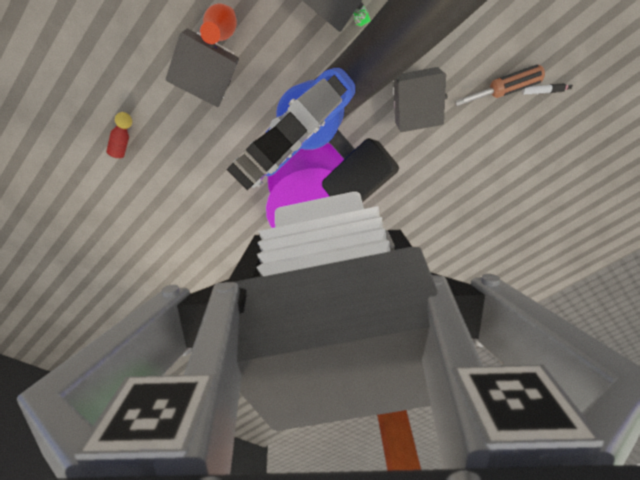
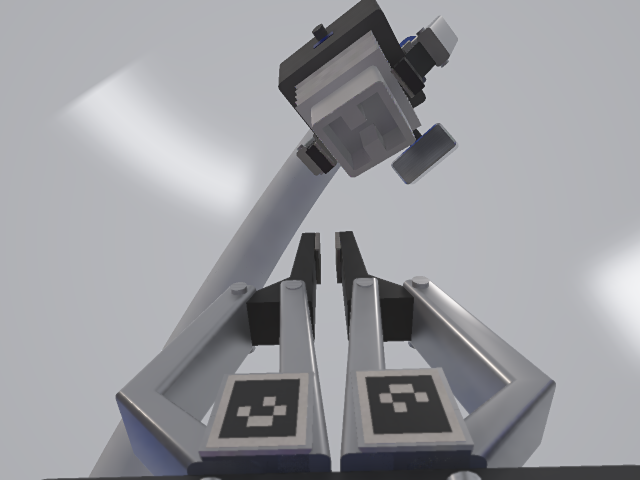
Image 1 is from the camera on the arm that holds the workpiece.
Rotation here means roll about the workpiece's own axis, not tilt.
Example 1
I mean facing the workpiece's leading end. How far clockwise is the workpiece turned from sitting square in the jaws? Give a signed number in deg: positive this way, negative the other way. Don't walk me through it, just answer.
+9
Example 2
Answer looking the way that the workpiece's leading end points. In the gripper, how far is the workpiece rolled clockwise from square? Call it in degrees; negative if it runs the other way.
-9
